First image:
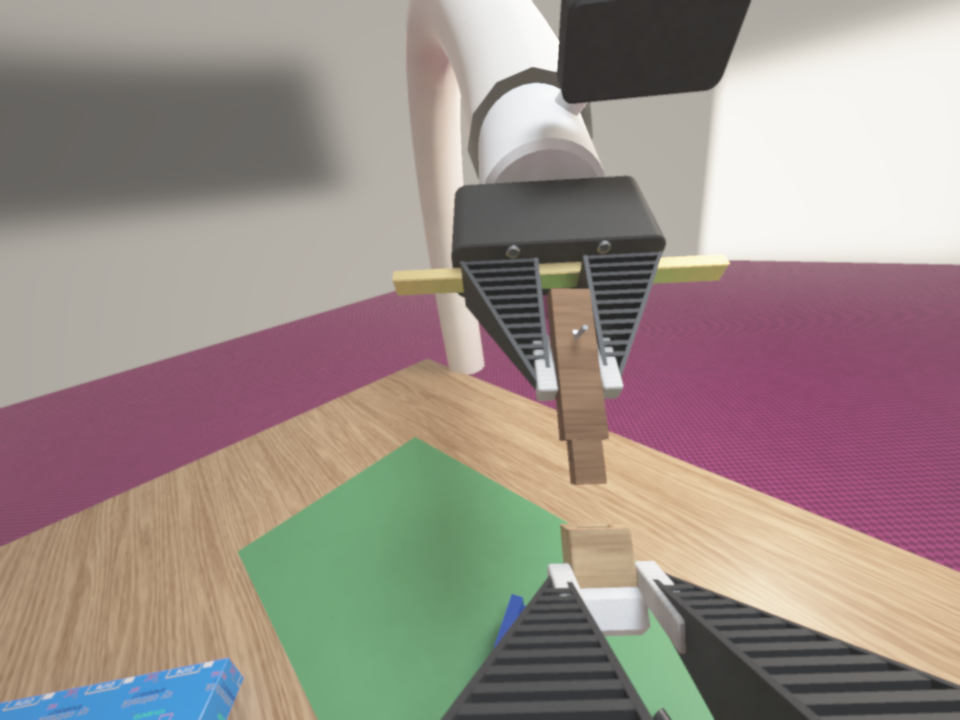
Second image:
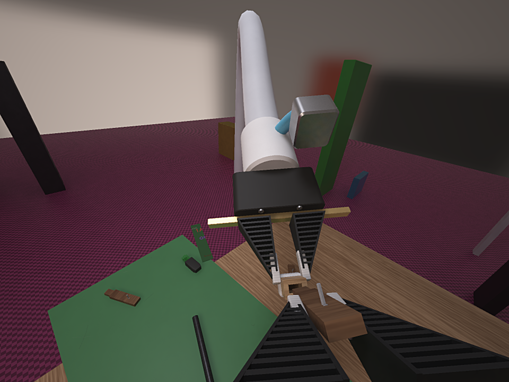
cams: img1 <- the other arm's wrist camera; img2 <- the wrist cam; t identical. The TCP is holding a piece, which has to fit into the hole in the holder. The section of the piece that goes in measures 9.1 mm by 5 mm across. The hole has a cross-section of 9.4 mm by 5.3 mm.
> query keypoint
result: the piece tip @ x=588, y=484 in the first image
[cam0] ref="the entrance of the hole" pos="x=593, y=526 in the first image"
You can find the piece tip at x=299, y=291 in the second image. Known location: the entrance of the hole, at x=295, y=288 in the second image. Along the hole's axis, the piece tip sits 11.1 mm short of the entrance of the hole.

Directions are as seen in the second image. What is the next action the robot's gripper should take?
Twist the piece 6 degrees clockwise, as seen from its tail end. Then push it straight in.

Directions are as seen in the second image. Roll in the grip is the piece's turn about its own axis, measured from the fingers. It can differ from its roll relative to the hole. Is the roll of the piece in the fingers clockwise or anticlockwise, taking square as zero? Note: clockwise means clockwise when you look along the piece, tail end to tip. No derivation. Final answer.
Anticlockwise

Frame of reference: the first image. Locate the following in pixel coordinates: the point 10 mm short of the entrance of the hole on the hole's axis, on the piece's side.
x=589, y=488

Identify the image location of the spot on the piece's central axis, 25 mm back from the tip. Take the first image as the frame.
x=579, y=399

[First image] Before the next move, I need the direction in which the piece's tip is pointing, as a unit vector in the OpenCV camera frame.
[0.03, 0.95, -0.30]

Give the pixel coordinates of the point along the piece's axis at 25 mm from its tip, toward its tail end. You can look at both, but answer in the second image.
x=311, y=301

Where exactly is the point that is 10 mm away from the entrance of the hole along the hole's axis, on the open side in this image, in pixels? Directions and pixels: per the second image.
x=299, y=291

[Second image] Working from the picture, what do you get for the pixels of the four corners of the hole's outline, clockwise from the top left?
x=288, y=285, x=301, y=283, x=303, y=292, x=289, y=293

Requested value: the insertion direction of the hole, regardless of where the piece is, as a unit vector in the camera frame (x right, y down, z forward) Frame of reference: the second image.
[-0.02, 0.30, 0.95]

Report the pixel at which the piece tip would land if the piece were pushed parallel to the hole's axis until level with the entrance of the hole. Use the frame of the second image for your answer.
x=295, y=288

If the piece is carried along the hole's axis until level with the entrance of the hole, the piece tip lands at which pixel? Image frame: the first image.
x=593, y=526

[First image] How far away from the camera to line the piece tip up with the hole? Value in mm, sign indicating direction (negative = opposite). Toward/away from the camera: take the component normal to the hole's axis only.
-0.1

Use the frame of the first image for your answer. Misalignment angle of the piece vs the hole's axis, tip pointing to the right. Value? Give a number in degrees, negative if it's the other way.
0

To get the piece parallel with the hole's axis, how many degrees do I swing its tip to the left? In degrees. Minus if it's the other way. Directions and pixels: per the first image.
0
